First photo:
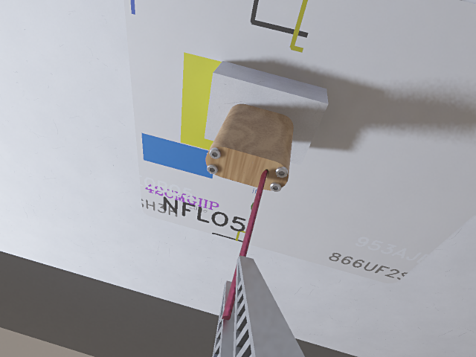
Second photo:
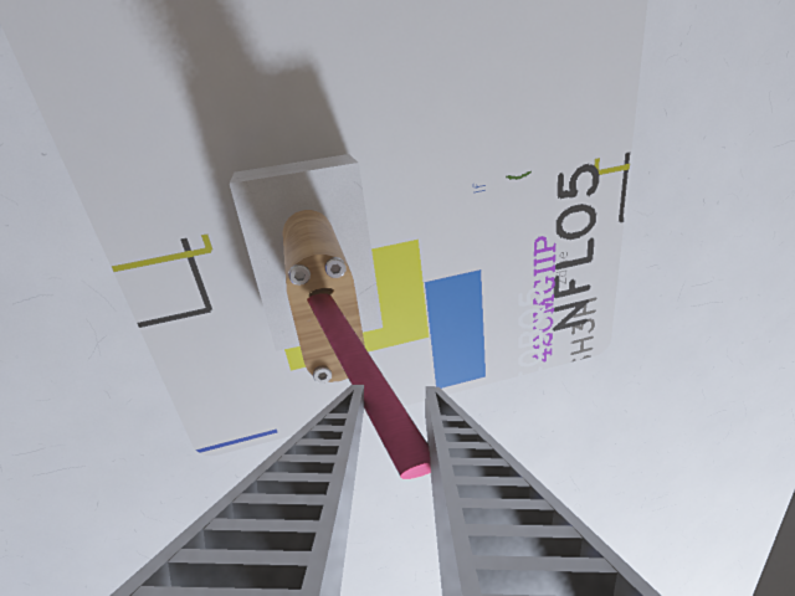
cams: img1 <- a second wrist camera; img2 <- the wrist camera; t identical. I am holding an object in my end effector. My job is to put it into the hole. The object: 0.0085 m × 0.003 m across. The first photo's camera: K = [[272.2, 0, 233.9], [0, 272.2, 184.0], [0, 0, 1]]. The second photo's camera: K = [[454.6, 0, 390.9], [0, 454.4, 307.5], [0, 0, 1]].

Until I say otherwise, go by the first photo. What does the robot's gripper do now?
Swing the object's back end 2.1° right and 8.1° toward the camera, pivoting on its tip. Roll it 7.2° counterclockwise, as seen from its back end. Shift the object 0.8 mm right and 1.2 mm away from the camera. Then push it straight in.
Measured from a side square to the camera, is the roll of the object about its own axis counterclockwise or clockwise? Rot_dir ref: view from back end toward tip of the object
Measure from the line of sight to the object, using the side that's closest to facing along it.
Clockwise
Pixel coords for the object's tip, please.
(264, 174)
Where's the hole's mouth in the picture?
(265, 174)
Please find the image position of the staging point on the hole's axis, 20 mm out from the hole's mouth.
(260, 196)
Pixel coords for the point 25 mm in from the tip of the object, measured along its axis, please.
(255, 207)
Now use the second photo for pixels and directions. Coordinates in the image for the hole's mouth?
(321, 292)
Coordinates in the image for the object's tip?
(319, 298)
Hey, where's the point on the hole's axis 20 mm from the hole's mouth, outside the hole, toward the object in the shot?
(327, 319)
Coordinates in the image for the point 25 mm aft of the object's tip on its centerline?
(339, 331)
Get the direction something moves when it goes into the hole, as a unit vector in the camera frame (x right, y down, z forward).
[-0.23, -0.43, 0.87]
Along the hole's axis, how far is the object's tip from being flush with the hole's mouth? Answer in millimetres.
1.8 mm
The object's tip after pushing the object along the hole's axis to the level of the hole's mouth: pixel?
(318, 296)
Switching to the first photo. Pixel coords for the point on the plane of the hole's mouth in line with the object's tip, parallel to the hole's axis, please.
(264, 173)
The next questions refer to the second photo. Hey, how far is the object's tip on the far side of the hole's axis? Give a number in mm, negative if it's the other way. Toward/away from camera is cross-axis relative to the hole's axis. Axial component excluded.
+0.9
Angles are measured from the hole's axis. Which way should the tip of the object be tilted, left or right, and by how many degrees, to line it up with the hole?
Right, 8.2 degrees
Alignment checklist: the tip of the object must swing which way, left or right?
right
